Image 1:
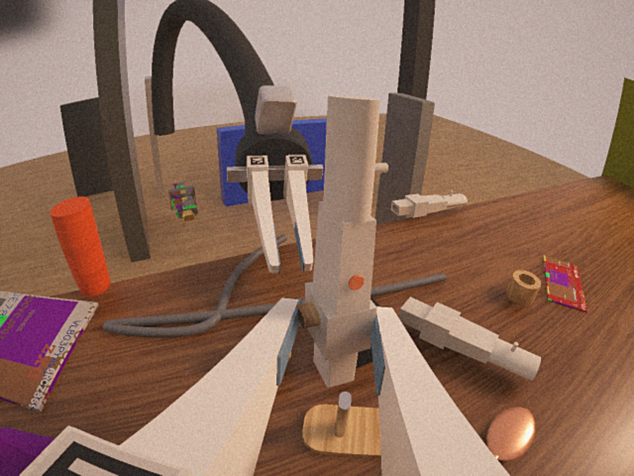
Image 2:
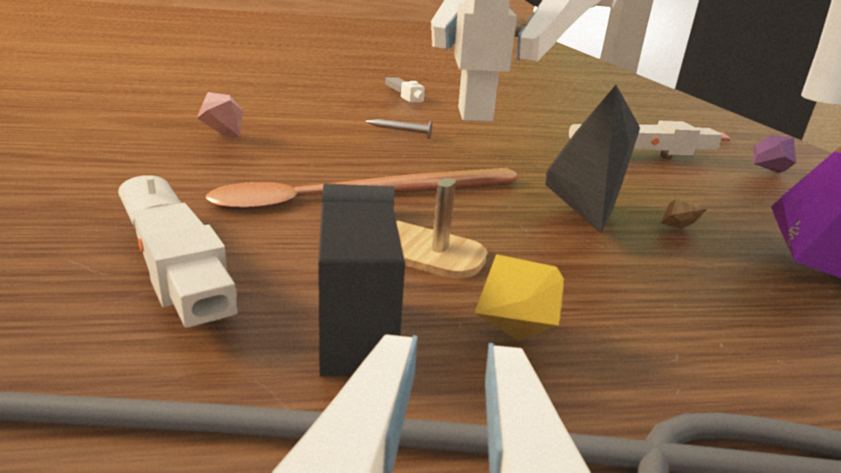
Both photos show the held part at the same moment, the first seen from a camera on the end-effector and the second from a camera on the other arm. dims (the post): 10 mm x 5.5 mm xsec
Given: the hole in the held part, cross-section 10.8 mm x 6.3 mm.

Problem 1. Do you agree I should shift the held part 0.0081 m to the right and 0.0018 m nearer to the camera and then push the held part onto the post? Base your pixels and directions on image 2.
Not yet. That move goes the wrong way. Tilt the held part's top 4.8 degrees further from the camera, pivoting on its bottom. Twist it 26.5 degrees clockwise, as seen from its top. Shift the held part 0.0081 m to the left and 0.0018 m nearer to the camera. Then slide it straight on.

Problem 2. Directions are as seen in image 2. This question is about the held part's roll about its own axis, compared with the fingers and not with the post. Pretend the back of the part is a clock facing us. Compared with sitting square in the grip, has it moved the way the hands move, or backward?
It has moved backward, 26.6°.

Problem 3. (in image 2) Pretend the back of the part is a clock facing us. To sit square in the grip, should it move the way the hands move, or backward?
It should move the way the hands move, 26.6°.
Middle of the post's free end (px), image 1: (345, 400)
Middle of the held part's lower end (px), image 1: (333, 370)
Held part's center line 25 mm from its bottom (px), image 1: (337, 322)
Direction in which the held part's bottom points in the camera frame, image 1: [-0.03, 0.90, 0.44]
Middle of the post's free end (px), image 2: (446, 182)
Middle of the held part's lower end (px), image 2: (475, 114)
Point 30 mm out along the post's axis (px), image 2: (454, 106)
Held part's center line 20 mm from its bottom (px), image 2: (480, 59)
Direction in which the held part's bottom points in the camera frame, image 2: [-0.05, 0.85, 0.52]
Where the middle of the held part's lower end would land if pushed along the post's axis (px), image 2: (467, 182)
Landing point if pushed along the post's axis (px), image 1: (328, 406)

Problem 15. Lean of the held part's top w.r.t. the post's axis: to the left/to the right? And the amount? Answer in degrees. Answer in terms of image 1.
1.0 degrees left

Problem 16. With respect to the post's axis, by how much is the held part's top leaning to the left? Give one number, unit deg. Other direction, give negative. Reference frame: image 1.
+1.0
